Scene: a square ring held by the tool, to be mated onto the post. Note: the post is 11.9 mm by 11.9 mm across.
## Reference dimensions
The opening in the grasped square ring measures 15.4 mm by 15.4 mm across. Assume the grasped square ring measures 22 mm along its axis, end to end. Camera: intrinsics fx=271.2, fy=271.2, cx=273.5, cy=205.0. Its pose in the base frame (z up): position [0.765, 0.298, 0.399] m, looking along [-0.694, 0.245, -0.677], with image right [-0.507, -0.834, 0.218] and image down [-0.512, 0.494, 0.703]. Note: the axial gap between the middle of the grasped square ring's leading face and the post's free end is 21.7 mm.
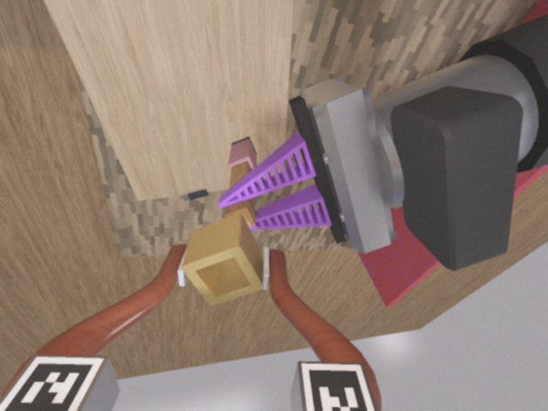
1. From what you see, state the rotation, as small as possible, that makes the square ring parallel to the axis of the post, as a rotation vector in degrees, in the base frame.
[0, 0, 0]
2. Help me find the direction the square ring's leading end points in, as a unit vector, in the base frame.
[-0.30, 0.03, -0.95]
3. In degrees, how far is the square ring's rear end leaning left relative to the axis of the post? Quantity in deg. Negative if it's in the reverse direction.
0.0
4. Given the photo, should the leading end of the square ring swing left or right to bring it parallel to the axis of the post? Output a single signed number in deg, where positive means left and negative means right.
0.0
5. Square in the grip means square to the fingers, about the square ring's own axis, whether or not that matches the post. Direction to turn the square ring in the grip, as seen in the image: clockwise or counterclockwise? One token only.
clockwise
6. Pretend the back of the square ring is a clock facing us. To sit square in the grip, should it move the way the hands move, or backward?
It should move the way the hands move, 26.2°.
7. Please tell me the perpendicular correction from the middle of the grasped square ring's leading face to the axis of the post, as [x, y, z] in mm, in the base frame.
[-5.1, -2.0, 1.6]
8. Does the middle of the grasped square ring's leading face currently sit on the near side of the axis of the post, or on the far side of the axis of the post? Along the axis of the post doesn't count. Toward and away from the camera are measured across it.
near side
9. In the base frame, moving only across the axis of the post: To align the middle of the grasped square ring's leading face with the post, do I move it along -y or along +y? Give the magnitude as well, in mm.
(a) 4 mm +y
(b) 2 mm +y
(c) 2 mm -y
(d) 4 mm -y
c
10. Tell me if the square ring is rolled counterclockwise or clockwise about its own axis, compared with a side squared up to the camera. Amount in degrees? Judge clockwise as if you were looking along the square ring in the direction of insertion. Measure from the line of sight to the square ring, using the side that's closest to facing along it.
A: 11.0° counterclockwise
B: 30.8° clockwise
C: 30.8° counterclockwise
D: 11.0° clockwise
C
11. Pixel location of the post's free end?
(240, 220)
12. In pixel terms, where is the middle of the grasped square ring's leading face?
(228, 241)
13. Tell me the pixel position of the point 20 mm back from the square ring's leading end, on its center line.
(224, 274)
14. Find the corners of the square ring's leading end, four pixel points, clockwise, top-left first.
(191, 230), (241, 212), (262, 251), (216, 267)
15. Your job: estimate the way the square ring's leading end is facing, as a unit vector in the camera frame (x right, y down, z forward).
[-0.08, -0.50, 0.86]
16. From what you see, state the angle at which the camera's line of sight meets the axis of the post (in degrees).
33.4°
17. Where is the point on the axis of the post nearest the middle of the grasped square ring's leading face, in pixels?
(239, 247)
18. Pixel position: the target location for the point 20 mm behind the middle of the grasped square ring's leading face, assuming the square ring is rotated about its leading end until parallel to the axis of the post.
(224, 274)
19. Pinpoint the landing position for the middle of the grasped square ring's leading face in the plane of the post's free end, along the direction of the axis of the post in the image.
(231, 215)
